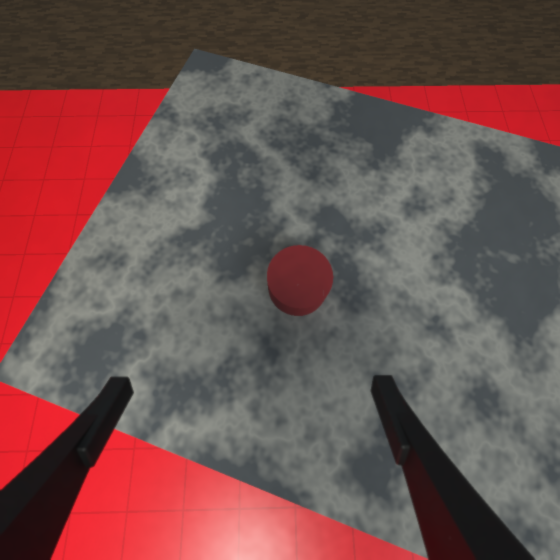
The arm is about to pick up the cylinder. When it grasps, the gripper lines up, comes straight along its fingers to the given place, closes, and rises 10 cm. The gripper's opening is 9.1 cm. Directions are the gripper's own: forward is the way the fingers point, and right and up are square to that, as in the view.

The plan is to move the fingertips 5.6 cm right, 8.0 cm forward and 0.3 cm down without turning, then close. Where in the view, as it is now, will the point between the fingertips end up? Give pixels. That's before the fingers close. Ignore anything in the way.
(350, 287)

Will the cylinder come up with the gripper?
No

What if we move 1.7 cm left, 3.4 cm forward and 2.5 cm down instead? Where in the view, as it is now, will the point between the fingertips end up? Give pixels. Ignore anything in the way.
(226, 368)

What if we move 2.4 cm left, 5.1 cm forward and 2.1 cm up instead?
(210, 274)

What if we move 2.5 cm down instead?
(255, 426)

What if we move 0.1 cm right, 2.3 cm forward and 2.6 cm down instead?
(259, 386)

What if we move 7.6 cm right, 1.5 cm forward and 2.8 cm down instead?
(416, 401)

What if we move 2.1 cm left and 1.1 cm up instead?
(192, 362)

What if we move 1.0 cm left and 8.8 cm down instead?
(240, 506)

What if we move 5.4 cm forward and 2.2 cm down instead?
(260, 338)
